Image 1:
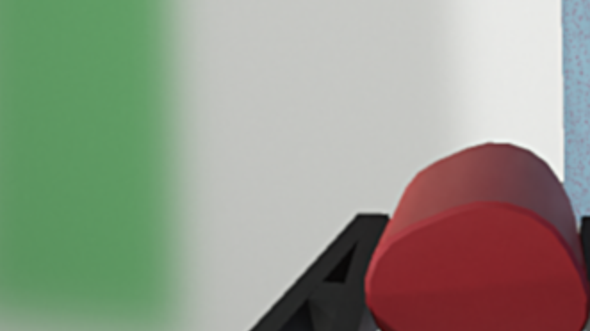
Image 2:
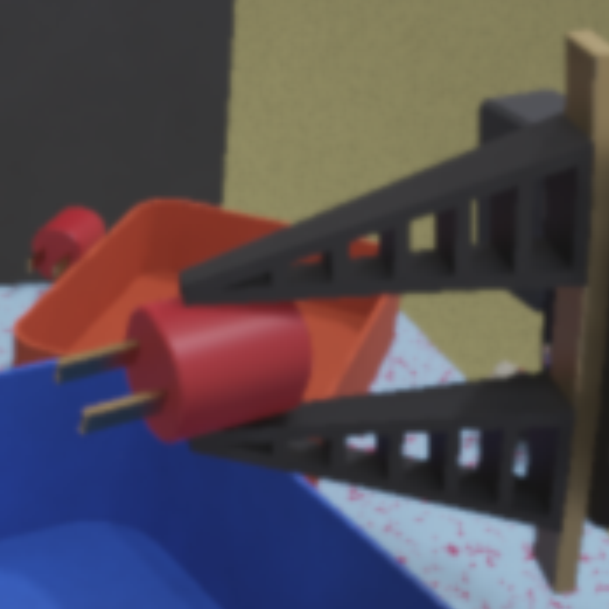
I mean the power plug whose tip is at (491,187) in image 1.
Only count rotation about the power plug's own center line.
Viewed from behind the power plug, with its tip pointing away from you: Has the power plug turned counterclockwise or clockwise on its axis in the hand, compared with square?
Counterclockwise
